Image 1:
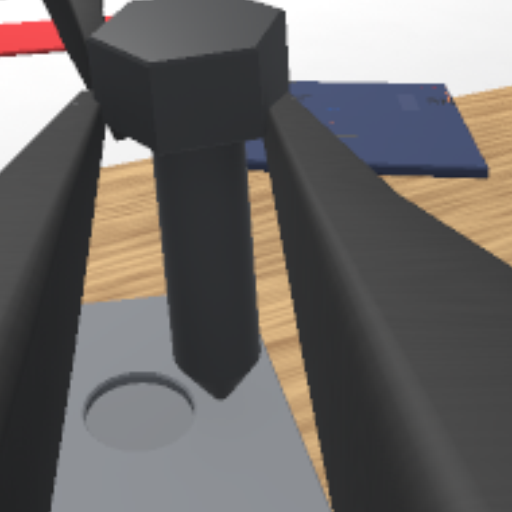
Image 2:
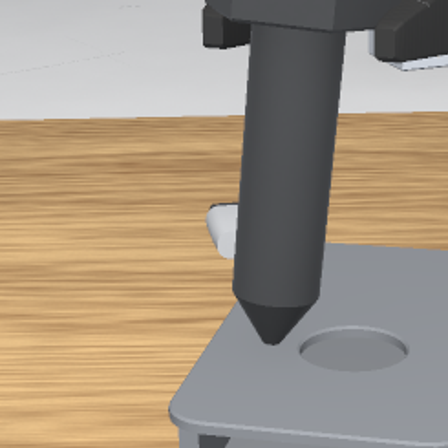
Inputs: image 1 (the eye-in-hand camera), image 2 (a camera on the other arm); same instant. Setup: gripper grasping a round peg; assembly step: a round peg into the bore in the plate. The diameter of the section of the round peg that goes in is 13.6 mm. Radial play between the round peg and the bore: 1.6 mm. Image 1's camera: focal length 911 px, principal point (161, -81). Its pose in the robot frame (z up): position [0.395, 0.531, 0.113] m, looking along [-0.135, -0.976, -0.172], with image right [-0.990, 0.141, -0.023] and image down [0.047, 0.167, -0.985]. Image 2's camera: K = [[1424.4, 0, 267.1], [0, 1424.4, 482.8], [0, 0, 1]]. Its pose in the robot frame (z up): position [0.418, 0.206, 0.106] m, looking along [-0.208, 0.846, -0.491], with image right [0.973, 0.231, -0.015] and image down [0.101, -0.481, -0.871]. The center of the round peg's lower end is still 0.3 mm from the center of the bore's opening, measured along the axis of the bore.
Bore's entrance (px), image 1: (139, 409)
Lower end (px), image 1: (220, 393)
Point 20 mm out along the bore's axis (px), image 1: (135, 289)
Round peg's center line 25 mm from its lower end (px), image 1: (208, 254)
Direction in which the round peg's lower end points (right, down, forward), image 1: [0.09, 0.96, 0.26]
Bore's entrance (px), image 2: (353, 347)
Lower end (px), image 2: (271, 342)
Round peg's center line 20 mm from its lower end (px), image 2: (282, 217)
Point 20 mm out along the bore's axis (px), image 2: (355, 224)
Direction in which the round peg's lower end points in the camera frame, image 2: [-0.08, 0.89, 0.44]
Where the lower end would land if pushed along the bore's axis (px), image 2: (271, 343)
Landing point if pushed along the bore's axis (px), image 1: (220, 394)
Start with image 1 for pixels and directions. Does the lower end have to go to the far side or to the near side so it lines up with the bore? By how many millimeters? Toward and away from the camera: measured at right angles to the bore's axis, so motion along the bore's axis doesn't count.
3 mm to the near side
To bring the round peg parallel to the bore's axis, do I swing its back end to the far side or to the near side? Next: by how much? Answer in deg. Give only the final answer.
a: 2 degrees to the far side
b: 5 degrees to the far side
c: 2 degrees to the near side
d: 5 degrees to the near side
b
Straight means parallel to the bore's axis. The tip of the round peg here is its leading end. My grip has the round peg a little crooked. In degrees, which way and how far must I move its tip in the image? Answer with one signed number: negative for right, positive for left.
4°
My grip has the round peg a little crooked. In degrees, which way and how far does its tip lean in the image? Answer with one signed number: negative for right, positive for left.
-4°
